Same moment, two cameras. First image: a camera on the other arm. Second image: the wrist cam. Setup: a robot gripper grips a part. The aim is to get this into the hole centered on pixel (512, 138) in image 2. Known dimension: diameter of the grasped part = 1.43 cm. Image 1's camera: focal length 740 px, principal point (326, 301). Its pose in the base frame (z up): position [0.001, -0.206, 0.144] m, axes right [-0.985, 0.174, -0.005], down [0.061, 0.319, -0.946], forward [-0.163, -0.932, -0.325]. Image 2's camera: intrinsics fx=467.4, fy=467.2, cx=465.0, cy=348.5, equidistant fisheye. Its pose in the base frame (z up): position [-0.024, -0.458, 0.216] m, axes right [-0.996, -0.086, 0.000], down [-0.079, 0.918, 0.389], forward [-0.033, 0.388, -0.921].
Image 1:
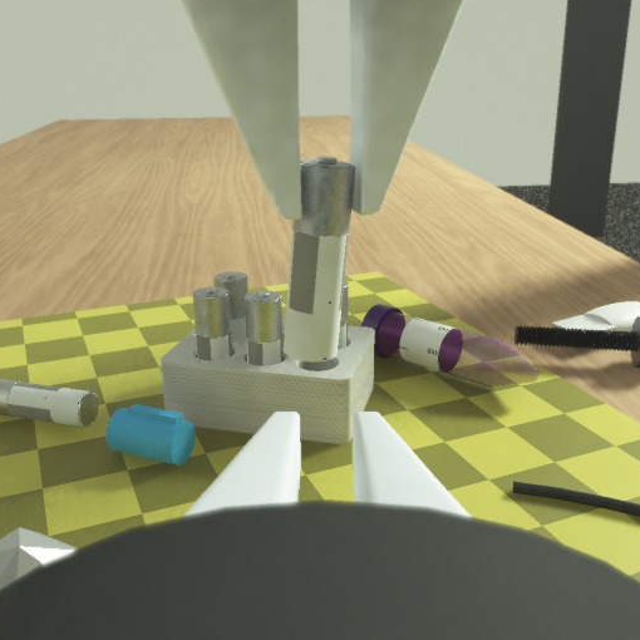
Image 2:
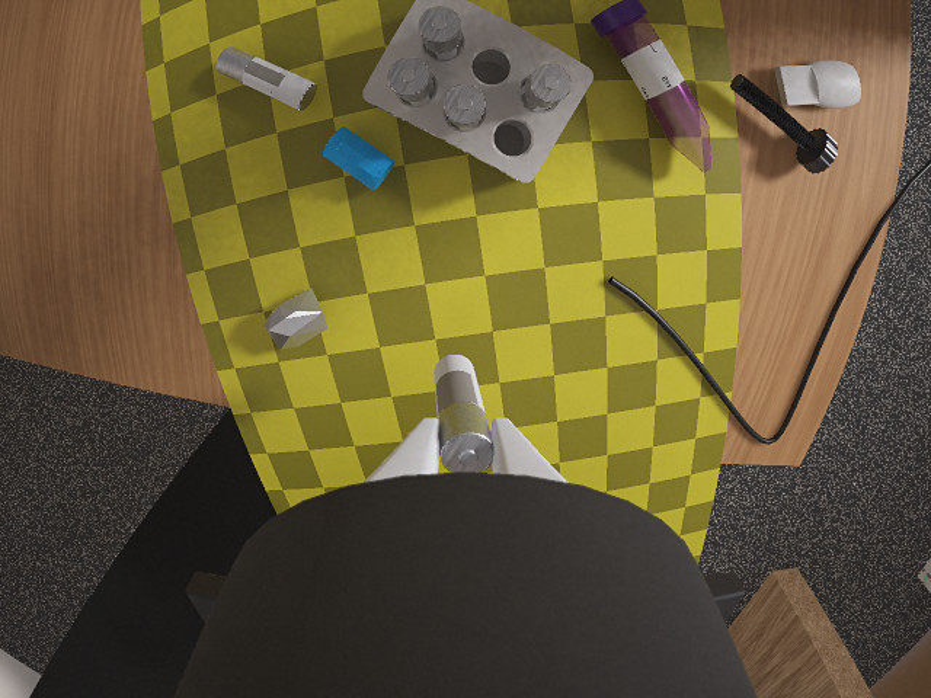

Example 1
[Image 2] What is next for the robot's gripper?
Tilt the part's tail end 5.4 deg left, pivoting on its leading end. Shift the part 22.7 mm right and 82.1 mm up in the image. Then slide it straight in.

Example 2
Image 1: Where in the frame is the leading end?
(310, 352)

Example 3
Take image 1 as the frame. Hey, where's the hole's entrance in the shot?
(317, 362)

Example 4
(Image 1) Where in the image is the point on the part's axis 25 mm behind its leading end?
(318, 261)

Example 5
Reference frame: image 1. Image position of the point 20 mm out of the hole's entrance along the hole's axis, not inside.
(317, 314)

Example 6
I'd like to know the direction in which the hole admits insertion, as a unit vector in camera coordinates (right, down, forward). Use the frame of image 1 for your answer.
[0.00, 0.95, 0.32]

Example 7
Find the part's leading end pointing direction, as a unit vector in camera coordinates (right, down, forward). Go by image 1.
[-0.09, 0.95, 0.31]

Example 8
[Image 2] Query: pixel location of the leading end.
(453, 372)

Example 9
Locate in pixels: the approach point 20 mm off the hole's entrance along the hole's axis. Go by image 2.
(518, 135)

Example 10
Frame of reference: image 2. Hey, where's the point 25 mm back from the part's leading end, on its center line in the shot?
(459, 408)

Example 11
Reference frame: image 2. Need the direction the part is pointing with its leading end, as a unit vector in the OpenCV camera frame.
[-0.09, -0.39, 0.91]

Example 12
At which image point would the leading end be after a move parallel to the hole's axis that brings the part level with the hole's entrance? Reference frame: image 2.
(456, 332)

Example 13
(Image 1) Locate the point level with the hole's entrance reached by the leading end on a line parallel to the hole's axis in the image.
(311, 483)
